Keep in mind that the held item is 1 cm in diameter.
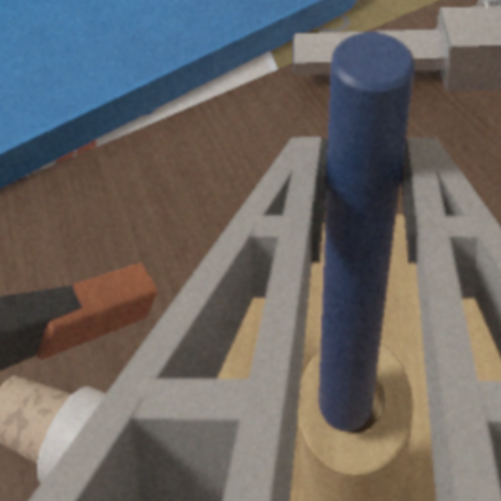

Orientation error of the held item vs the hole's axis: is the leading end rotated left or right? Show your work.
Leading end at (345, 399)
50 mm back along its center line: (360, 221)
If it were straight, that would be at (347, 220)
The difference has a component of 12.5 px right
At about 7.07 px/mm, that's 12.5 / 7.07 = 1.8 mm
Its top leans asin(1.8 / 50) = 2° that way, so its leading end points left
Answer: Left
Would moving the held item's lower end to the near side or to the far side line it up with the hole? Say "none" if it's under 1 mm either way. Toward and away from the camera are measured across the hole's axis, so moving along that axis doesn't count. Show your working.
Leading end at (345, 399), hole at (355, 398)
Gap along the axis ≈ 4.9 mm
Pushed straight in, it lands at (345, 412)
Its miss has a component of 14.0 px to the near side
Scale that way ≈ 6.49 px/mm
Offset = 14.0 / 6.49 = 2.2 mm
Answer: Far side
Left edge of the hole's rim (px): (328, 398)
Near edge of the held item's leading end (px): (345, 429)
